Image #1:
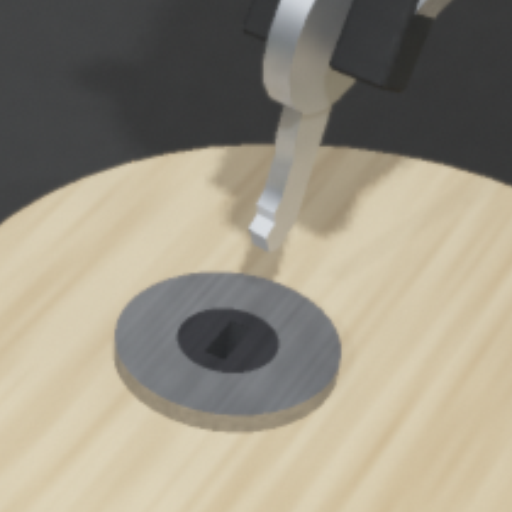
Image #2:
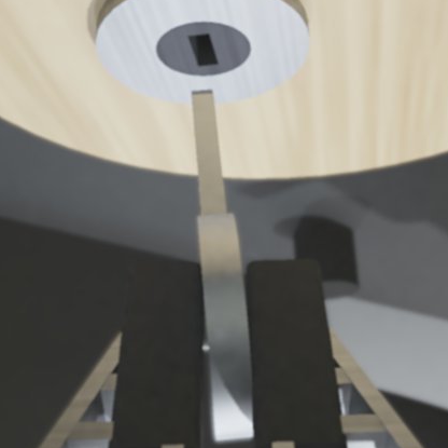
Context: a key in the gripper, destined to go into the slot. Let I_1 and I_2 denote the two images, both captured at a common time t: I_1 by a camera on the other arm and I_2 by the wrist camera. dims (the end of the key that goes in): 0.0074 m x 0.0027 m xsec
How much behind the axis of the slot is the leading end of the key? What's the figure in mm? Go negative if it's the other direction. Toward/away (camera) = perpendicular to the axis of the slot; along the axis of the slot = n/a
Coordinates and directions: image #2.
-6.7
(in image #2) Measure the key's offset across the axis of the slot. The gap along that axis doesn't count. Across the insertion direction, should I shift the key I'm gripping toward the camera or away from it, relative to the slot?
I should shift it away from the camera.
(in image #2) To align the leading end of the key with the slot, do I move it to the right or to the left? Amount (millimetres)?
right, 0.4 mm
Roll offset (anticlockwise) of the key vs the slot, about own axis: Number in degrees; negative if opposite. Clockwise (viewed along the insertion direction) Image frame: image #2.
-8.9
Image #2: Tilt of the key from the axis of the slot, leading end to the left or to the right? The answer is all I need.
left
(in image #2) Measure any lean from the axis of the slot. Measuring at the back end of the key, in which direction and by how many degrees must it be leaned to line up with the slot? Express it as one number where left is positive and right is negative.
+3.4°
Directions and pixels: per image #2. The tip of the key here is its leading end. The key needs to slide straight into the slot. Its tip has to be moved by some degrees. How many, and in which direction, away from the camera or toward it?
9.7 degrees, toward the camera.
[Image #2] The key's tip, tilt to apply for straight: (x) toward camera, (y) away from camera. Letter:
x
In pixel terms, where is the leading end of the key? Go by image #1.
x=265, y=245
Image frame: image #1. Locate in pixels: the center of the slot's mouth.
x=227, y=340
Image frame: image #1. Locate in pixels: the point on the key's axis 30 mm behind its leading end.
x=330, y=28
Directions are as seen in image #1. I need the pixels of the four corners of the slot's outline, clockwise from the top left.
x=231, y=320, x=251, y=328, x=224, y=359, x=204, y=351
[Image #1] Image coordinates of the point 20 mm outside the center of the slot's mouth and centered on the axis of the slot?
x=243, y=213
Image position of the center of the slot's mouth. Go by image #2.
x=203, y=50
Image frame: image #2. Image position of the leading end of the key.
x=201, y=95
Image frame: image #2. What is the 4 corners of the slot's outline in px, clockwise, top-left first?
x=187, y=35, x=209, y=33, x=218, y=64, x=198, y=66
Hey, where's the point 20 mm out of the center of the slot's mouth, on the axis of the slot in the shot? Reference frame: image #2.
x=206, y=180
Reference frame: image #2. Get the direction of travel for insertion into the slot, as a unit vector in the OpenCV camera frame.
[-0.04, -0.90, 0.43]
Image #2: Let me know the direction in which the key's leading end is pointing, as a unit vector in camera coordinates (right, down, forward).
[-0.10, -0.81, 0.57]
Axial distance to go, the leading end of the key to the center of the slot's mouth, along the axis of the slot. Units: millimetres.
11.4 mm
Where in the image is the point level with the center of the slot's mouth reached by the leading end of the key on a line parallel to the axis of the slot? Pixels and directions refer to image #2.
x=200, y=21
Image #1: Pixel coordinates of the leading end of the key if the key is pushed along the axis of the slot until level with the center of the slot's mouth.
x=256, y=315
